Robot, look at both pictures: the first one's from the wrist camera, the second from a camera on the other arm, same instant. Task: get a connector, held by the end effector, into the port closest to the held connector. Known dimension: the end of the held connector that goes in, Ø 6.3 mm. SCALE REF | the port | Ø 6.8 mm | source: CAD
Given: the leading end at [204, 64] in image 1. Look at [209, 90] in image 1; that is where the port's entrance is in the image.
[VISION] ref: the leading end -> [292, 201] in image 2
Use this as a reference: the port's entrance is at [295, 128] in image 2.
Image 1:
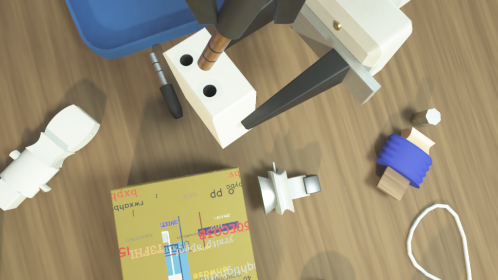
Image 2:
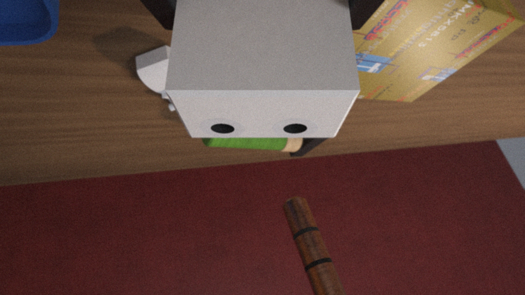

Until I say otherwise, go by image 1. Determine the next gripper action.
Swing the connector's rear end 22 degrees to the left and 10 degrees further from the camera, pivoting on its leading end. Move the connector 0.9 mm to the left and 1.9 mm nearer to the camera. Then guide it straight in.
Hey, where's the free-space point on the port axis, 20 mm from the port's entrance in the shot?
[203, 70]
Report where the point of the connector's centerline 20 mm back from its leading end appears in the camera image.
[219, 40]
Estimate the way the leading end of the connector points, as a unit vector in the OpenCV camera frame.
[-0.41, 0.20, 0.89]
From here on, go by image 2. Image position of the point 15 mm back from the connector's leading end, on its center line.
[315, 257]
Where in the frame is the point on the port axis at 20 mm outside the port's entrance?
[298, 198]
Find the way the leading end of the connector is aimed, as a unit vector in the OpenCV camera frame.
[-0.27, -0.73, 0.62]
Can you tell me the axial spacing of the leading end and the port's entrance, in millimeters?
21.2 mm
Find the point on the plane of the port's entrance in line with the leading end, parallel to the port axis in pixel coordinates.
[290, 126]
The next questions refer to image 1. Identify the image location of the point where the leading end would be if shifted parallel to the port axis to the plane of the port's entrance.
[210, 86]
